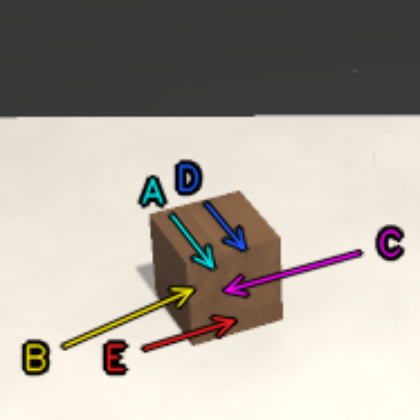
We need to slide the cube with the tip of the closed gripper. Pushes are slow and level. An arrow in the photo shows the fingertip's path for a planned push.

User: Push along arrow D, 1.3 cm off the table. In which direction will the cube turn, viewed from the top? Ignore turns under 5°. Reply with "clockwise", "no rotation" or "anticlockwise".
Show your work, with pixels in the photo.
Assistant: The push goes from (206, 203) to (243, 248).
In the photo, it goes mostly down.
The center of mass is at (216, 267). Projected to the push's height, it's at (216, 275).
The push's line passes right of the center of mass.
Pushing down, right of the center of mass, turns it clockwise.
Answer: clockwise
